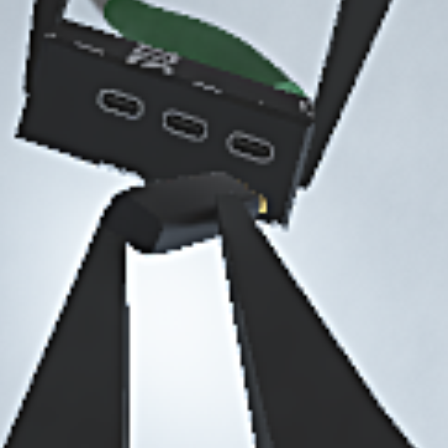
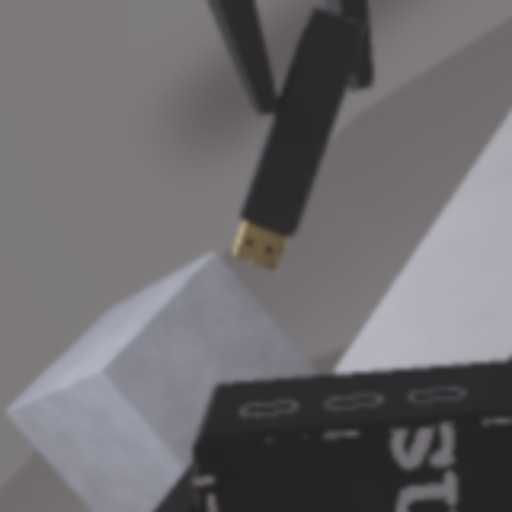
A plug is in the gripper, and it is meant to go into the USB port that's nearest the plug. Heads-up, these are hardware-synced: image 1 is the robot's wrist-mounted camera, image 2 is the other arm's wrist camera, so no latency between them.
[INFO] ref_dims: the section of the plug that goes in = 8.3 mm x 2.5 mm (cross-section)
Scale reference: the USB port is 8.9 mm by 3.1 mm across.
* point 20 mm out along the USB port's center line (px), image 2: x=262, y=294
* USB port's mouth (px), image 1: x=250, y=147
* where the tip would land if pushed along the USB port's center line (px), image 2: x=263, y=406
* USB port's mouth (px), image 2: x=268, y=408
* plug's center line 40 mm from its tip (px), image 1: x=150, y=219
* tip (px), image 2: x=255, y=261
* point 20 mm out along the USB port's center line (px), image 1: x=246, y=178
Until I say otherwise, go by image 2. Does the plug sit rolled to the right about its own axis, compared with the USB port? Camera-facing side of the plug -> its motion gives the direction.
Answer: no
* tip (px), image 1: x=248, y=195
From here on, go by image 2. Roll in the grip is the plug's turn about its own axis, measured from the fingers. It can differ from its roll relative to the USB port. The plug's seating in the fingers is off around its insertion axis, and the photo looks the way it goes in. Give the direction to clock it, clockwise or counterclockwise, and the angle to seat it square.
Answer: counterclockwise, 34°
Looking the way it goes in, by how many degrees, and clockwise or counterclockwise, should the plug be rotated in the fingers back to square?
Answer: It should be rotated 34° counterclockwise back to square.
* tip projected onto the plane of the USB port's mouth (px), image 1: x=253, y=153
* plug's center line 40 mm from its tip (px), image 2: x=329, y=46
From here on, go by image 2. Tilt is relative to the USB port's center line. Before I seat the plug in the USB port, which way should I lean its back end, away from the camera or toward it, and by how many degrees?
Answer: Away from the camera, by 9 degrees.
